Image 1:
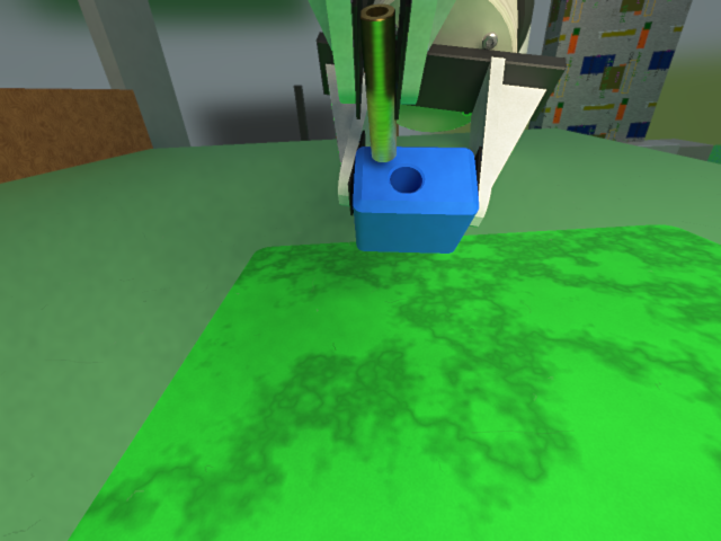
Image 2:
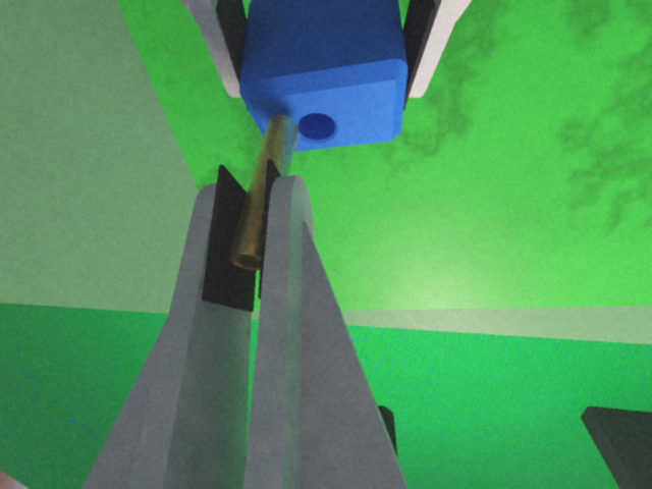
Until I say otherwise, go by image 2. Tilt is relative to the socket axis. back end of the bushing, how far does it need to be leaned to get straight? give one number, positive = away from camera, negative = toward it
+8°

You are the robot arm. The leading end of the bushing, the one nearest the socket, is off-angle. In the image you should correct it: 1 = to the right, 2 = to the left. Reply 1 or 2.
2

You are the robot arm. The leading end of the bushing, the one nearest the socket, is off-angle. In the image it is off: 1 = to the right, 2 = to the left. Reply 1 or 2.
1

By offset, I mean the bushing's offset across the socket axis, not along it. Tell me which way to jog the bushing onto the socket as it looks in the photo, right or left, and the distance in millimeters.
Right, 7.4 millimeters

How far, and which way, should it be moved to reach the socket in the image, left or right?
7.4 mm right

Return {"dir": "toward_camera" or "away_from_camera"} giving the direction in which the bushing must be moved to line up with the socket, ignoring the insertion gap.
{"dir": "away_from_camera"}

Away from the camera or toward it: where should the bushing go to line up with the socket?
Away from it
